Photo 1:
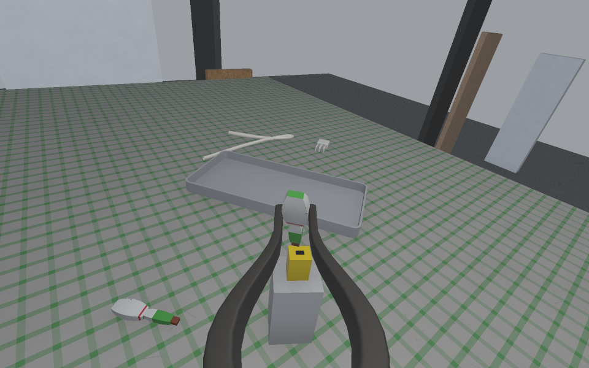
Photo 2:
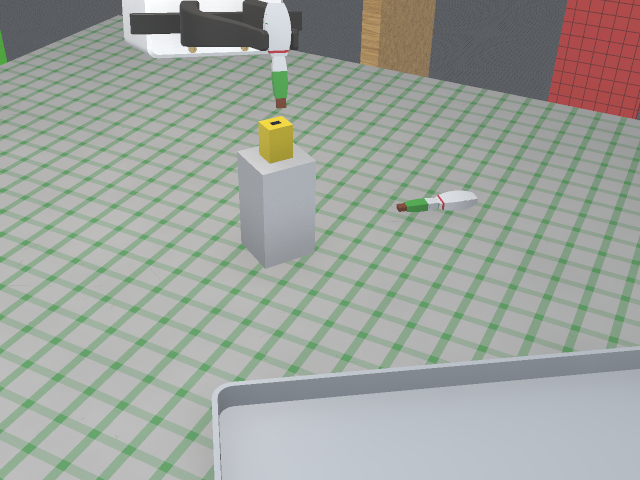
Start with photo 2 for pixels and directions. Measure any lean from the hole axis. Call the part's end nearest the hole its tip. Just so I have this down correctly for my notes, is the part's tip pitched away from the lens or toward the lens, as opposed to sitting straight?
Toward
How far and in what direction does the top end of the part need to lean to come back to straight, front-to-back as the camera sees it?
20° toward the camera
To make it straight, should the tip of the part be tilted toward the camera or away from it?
The tip should be tilted 20° away from the camera.
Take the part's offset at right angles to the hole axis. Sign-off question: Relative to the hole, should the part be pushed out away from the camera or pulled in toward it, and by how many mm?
In toward the camera, 1.8 mm
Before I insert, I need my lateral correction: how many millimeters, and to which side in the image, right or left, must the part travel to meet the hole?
3.1 mm, left
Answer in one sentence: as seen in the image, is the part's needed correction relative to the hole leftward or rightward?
Its needed correction is leftward.
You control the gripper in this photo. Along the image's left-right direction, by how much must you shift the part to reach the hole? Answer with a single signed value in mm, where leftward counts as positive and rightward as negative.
+3.1 mm
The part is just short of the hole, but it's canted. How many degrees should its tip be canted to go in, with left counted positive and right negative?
+2°
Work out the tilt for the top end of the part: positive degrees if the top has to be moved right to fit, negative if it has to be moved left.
+2°
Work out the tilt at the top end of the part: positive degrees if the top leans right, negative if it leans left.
-2°
